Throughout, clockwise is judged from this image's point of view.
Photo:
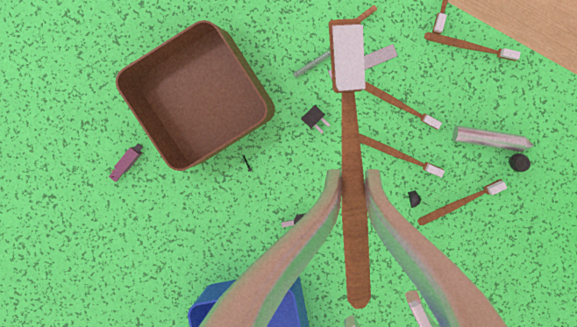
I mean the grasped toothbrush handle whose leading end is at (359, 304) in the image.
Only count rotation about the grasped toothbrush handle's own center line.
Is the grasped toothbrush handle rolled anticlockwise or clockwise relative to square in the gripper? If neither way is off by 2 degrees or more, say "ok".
Anticlockwise
